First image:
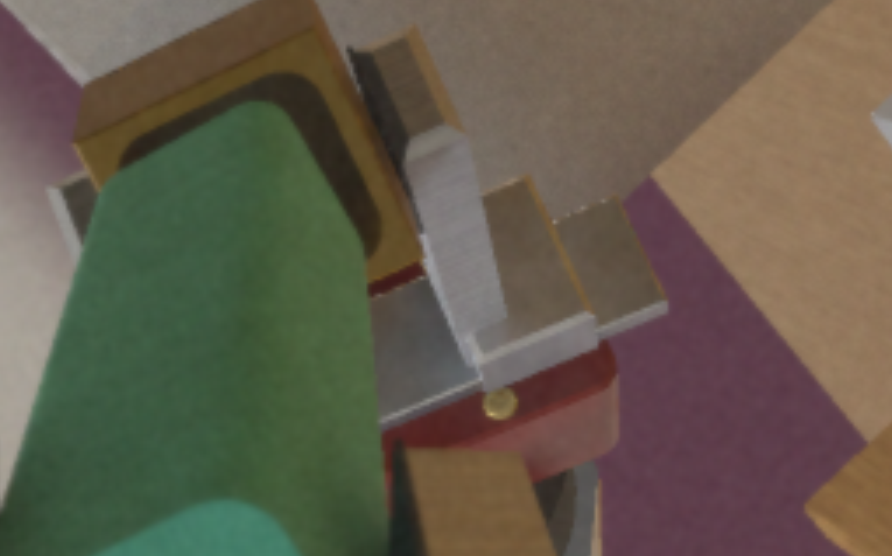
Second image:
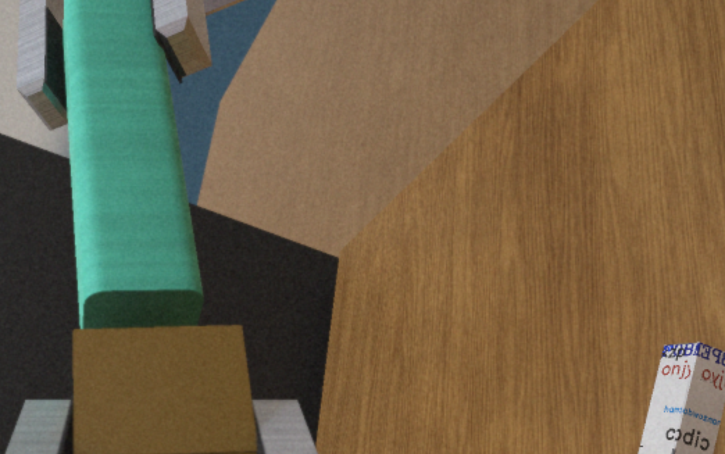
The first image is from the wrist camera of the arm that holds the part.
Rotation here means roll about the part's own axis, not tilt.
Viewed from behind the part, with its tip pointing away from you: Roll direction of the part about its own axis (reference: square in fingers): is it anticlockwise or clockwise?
anticlockwise
